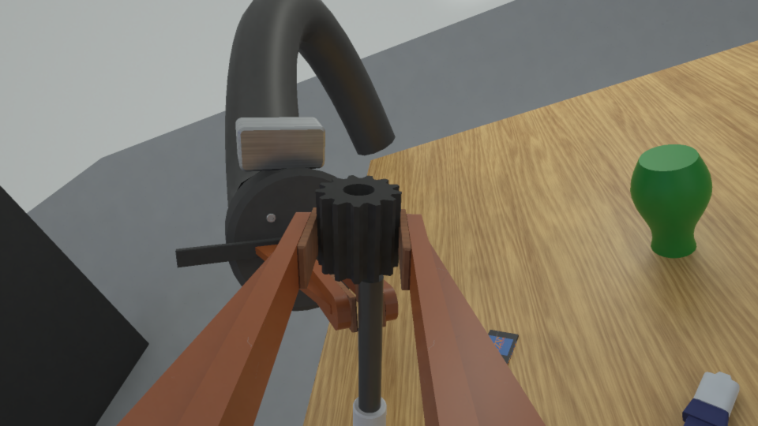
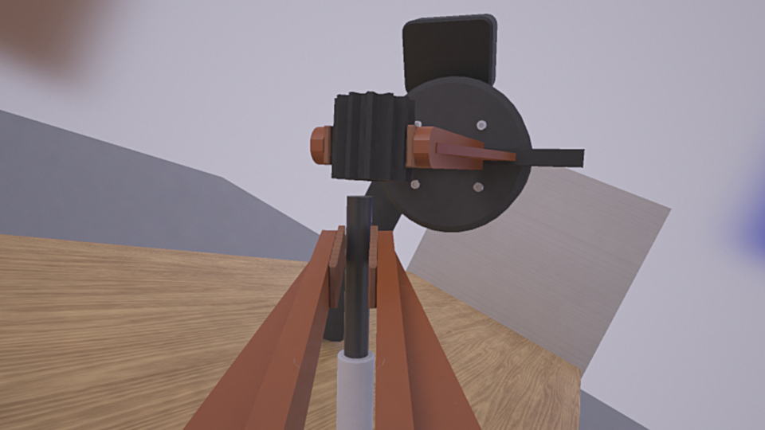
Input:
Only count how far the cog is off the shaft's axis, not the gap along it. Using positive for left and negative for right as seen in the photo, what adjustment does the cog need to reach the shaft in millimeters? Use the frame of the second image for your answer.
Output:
+3.5 mm
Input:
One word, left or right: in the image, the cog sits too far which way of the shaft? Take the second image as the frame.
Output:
right
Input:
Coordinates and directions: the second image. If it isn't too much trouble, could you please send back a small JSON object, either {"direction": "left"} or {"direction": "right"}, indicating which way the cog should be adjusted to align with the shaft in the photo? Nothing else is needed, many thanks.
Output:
{"direction": "left"}
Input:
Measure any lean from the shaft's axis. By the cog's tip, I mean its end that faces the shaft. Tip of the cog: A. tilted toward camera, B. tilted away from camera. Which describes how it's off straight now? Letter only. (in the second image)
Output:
A
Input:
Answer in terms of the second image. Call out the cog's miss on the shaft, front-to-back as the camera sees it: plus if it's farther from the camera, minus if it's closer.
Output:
-1.4 mm
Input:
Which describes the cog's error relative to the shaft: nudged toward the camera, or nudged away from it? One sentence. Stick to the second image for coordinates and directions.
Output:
It's nudged toward the camera.
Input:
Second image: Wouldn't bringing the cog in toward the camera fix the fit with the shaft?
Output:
No
